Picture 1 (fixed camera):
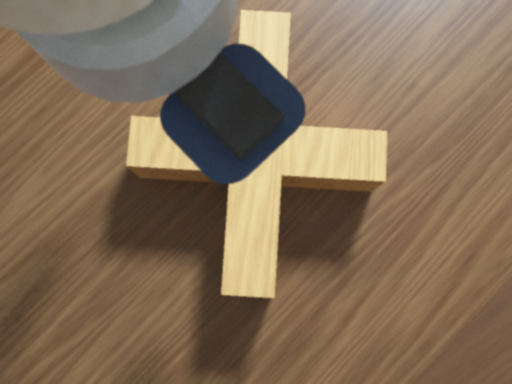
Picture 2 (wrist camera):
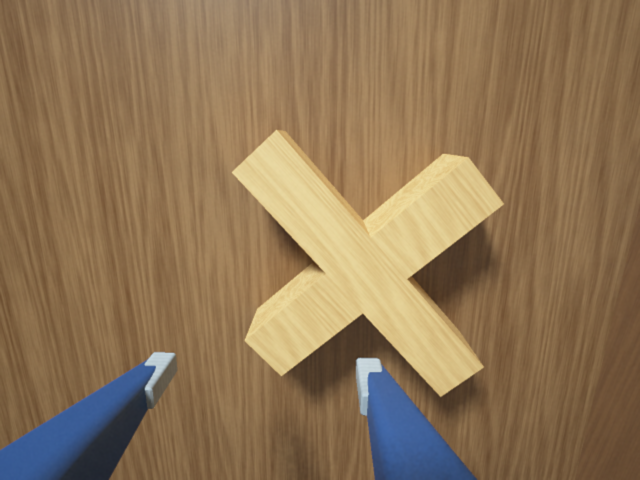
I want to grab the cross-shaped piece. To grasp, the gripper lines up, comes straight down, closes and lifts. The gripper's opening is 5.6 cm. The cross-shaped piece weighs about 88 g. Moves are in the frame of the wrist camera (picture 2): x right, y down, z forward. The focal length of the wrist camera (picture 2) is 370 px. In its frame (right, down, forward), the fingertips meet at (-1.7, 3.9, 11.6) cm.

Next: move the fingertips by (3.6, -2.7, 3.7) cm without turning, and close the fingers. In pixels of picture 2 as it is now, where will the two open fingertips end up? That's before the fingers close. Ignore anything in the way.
(298, 266) and (434, 270)

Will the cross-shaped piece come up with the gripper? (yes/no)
yes

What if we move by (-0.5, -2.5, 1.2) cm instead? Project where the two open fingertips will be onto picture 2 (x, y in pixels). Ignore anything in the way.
(177, 277) and (339, 281)

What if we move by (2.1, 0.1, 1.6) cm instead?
(252, 351) and (410, 355)

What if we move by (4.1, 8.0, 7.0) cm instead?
(312, 476) and (424, 479)

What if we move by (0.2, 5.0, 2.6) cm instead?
(207, 470) and (353, 475)

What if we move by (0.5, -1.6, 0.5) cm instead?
(197, 309) and (369, 314)

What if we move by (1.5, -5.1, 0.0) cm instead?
(224, 198) and (403, 202)

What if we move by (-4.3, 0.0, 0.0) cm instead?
(39, 362) and (217, 367)

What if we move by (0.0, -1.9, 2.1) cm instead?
(199, 291) and (350, 295)
